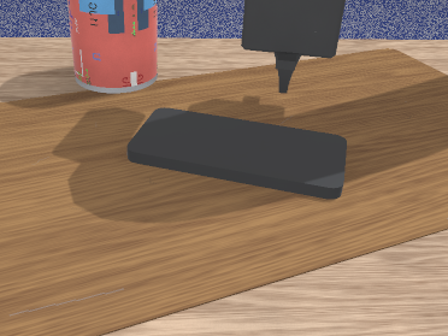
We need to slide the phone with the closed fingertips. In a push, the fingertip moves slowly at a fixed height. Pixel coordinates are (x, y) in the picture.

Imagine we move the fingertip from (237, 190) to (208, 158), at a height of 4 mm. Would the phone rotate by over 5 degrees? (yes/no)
yes
